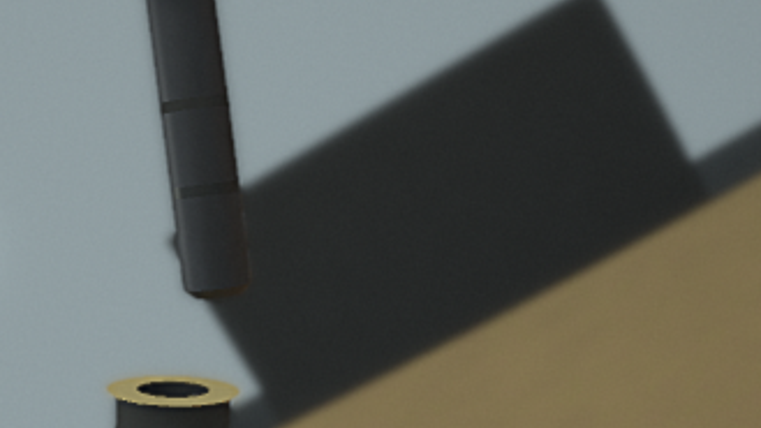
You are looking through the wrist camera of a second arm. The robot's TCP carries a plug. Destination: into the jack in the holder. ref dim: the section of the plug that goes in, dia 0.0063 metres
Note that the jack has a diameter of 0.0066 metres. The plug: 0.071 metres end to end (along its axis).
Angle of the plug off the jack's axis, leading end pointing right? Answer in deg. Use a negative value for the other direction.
9

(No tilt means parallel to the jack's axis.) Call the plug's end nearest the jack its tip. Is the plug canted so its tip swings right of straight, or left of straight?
Right

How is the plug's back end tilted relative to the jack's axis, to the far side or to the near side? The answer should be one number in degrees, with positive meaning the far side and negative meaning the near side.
2

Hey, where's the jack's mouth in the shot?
(173, 389)

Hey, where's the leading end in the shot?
(218, 296)

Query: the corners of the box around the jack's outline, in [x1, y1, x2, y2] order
[137, 381, 209, 398]

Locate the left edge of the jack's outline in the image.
(136, 388)

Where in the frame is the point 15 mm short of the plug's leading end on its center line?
(197, 128)

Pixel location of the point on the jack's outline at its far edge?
(174, 381)

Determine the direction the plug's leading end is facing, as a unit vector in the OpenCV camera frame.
[0.13, 0.98, 0.12]

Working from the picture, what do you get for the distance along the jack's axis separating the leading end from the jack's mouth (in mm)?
8

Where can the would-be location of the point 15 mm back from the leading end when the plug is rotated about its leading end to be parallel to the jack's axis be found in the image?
(223, 126)

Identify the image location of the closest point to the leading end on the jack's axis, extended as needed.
(175, 296)

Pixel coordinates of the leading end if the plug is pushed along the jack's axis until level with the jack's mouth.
(215, 389)
